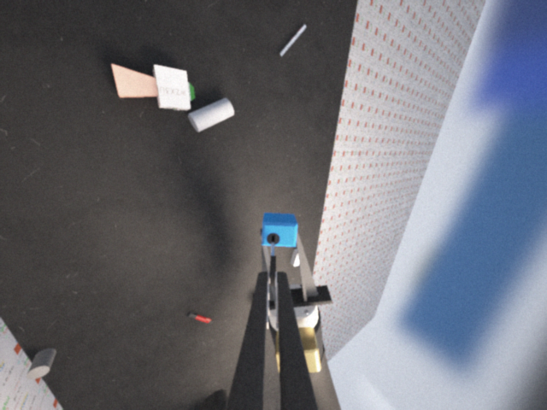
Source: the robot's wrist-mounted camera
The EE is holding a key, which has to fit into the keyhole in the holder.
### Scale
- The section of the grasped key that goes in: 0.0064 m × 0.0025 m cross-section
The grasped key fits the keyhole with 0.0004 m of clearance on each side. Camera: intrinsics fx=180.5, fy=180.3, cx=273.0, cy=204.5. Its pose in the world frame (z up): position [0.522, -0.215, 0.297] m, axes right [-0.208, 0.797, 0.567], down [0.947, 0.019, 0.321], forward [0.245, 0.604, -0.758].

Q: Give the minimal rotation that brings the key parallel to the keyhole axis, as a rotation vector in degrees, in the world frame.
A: [0, -2, -1]
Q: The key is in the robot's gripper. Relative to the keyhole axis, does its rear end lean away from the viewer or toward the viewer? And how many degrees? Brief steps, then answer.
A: If it were straight, the key would be seen about 26° from end-on
It's seen about 29° from end-on
Its rear end leans 29 - 26 = 3° away from the viewer, so its tip points toward the viewer
Answer: Away, 3 deg
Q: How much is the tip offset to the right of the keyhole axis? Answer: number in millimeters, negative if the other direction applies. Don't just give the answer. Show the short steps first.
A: Tip at (272, 243), keyhole at (273, 238)
Gap along the axis ≈ 1.1 mm
Pushed straight in, it lands at (272, 242)
Its miss has a component of 0.7 px to the left
Scale that way ≈ 1.1 px/mm
Offset = 0.7 / 1.1 = 0.6 mm
Answer: -0.6
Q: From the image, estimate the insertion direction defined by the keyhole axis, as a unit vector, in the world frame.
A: [0.00, 0.58, -0.82]
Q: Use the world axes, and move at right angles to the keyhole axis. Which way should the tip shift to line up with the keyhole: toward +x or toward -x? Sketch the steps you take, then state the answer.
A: Move to the right ≈ 0.6 mm, along [-0.21, 0.80, 0.56]
Move away from the viewer ≈ -3.5 mm, along [0.98, 0.17, 0.12]
x: 0.6 × -0.21 + -3.5 × 0.98 = -3.6 mm
Answer: -x
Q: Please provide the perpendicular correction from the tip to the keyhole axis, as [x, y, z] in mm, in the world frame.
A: [-3.5, -0.1, 0.0]
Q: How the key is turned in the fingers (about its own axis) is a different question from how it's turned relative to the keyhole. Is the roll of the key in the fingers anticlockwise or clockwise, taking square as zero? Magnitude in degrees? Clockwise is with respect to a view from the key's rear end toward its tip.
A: Hard to tell from this view: somewhere between 23 deg clockwise and 13 deg anticlockwise. I'd look again from closer, or from another side.
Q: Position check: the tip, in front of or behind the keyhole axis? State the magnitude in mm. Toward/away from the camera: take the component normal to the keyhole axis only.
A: Behind, 3.5 mm
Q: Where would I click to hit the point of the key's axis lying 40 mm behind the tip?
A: (272, 271)
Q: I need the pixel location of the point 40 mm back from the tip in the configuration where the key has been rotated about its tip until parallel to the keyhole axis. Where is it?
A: (272, 269)
